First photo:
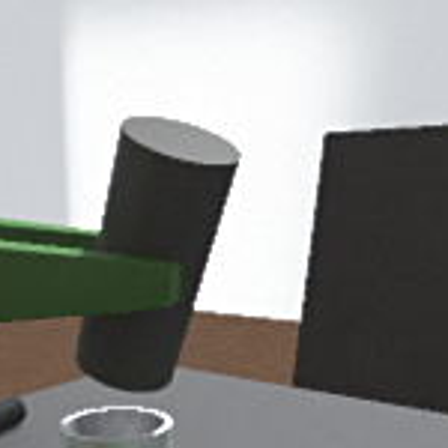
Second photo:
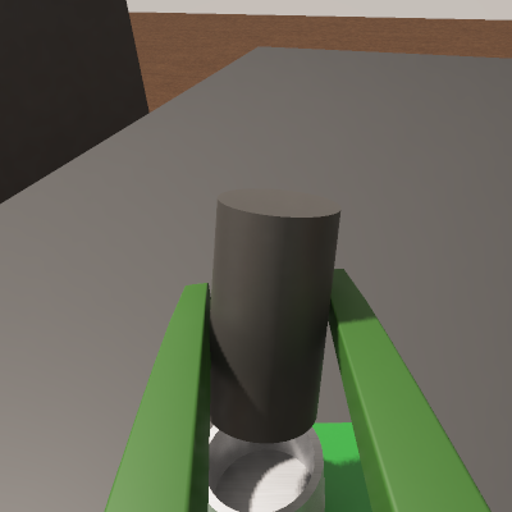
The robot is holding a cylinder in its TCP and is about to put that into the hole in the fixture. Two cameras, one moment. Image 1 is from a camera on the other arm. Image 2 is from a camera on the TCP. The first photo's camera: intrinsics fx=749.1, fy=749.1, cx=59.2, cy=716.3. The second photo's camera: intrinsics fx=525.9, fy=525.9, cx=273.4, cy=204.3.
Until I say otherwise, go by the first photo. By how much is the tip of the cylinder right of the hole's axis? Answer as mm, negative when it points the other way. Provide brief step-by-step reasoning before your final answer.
Leading end at (124, 364), hole at (115, 423)
Gap along the axis ≈ 15.1 mm
Pushed straight in, it lands at (124, 425)
Its miss has a component of 8.3 px right
Scale that way ≈ 3.71 px/mm
Offset = 8.3 / 3.71 = 2.2 mm
So: 2.2
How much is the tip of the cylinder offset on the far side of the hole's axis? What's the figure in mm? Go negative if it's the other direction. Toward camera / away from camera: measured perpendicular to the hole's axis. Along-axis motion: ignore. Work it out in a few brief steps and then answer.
The first photo: leading end at (124, 364), hole at (115, 423)
The second photo: leading end at (261, 405), hole at (259, 457)
Let g be the gap along the axis, d the offset away from the first photo's camera, and s the offset to the right in the first photo
s ≈ 2.2 mm
In the first photo it looks 13.9 mm out along the axis: 0.96 g + 0.28 d = 13.9
In the second photo it looks 2.0 mm across the axis (right is positive): -0.98 d - 0.18 s = 2.0
Solving: g = 15.2 mm, d = -2.4 mm
So: -2.4
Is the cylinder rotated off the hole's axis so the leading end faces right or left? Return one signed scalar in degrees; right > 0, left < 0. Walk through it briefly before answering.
Leading end at (124, 364)
30 mm back along its center line: (156, 236)
If it were straight, that would be at (123, 225)
The difference has a component of 32.3 px right
At about 4.4 px/mm, that's 32.3 / 4.4 = 7.3 mm
Its back end leans asin(7.3 / 30) = 14° that way, so its leading end points left
So: -14
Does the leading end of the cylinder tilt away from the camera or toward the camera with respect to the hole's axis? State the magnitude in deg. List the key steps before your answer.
If it were straight, the cylinder would be seen about 78° from end-on
It's seen about 64° from end-on
Its back end leans 78 - 64 = 14° toward the camera, so its leading end points away from the camera
So: Away, 14°
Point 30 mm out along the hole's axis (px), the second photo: (247, 371)
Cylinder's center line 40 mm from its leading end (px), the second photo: (275, 239)
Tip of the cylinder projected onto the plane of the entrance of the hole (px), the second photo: (266, 446)
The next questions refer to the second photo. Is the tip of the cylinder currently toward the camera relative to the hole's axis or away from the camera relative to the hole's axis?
Away
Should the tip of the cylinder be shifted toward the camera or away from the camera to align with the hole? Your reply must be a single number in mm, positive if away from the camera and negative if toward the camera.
-2.7
